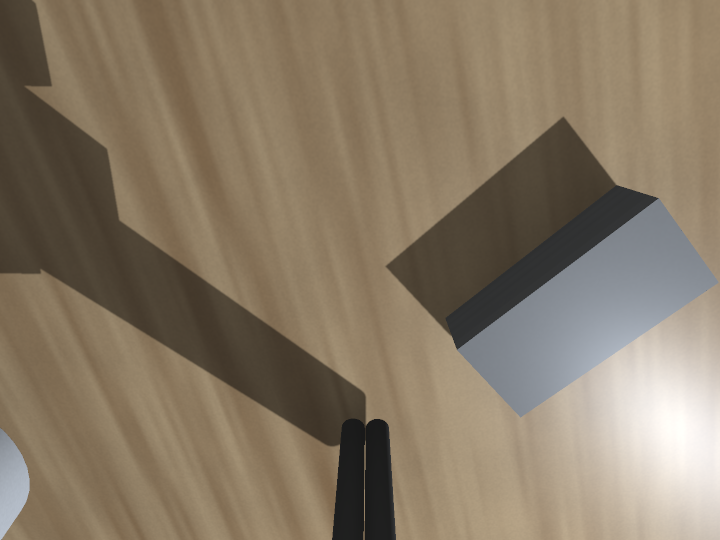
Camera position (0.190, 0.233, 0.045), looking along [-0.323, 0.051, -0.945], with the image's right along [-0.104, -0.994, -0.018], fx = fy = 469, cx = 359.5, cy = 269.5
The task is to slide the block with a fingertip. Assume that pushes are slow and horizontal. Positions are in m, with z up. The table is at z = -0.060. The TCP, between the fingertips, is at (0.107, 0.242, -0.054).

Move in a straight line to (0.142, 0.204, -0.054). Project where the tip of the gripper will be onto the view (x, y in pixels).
(511, 312)

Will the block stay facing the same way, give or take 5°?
No.
